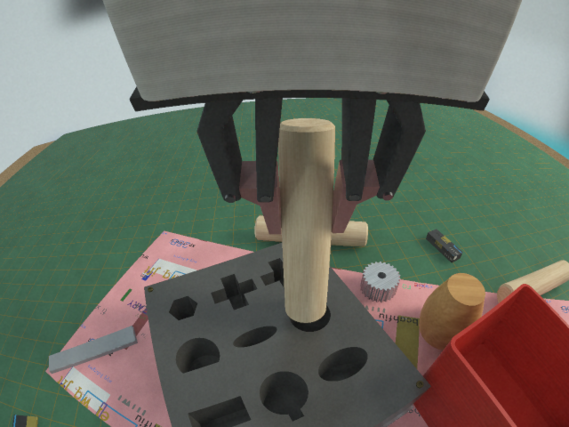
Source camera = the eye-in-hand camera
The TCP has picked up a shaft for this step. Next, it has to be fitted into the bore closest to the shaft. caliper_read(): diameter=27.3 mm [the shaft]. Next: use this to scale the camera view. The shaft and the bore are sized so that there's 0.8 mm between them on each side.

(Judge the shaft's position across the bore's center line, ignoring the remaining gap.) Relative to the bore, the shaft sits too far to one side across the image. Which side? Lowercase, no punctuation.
left
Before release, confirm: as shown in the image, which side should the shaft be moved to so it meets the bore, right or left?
Right
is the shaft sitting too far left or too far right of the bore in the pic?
too far left
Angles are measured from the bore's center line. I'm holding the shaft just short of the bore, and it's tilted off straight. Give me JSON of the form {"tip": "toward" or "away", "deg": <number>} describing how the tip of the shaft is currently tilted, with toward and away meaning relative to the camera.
{"tip": "toward", "deg": 8}
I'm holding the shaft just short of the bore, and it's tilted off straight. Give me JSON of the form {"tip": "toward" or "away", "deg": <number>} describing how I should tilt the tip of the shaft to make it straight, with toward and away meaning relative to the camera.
{"tip": "away", "deg": 8}
